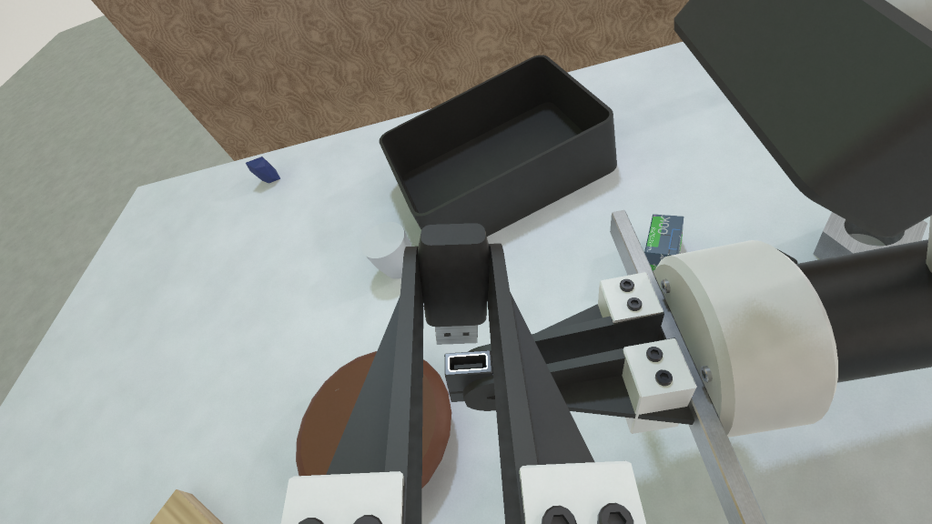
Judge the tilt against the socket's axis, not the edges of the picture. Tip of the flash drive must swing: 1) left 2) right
2
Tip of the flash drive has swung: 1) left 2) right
1
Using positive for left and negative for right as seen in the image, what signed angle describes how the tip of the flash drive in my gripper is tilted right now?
3.8°
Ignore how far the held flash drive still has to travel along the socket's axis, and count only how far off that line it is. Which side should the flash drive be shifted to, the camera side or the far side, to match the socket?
The far side, 4 mm.
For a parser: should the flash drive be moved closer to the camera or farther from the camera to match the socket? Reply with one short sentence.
It should be moved farther from the camera.
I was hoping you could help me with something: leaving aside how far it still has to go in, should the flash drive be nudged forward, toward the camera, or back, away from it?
back
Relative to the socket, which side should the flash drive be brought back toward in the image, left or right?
Right
